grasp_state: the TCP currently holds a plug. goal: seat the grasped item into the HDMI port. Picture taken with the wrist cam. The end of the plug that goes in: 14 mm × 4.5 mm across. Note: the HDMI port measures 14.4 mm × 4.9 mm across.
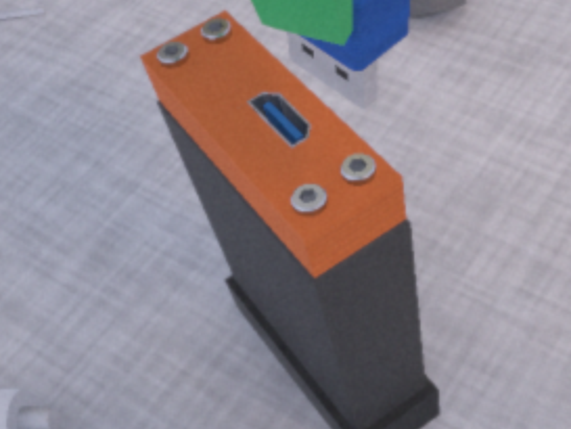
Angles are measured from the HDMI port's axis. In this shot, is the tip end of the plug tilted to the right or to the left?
It's tilted to the left.

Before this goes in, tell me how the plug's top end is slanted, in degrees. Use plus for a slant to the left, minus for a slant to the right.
-5°

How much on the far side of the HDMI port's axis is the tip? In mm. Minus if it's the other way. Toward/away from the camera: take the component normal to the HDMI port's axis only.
-21

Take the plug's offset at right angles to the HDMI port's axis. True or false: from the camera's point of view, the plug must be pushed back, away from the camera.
True

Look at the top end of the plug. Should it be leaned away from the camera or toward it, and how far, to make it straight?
Away from the camera, 4 degrees

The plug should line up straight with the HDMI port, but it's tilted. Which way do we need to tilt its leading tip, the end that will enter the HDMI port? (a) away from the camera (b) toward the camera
b

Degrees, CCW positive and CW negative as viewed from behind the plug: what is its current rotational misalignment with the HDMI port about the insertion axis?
11°

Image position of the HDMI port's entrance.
[281, 116]

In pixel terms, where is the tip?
[337, 77]

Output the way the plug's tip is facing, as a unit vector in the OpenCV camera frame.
[0.01, 0.49, 0.87]

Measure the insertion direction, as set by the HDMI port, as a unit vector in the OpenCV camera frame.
[0.11, 0.52, 0.84]

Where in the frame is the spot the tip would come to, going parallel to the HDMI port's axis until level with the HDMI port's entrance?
[357, 192]
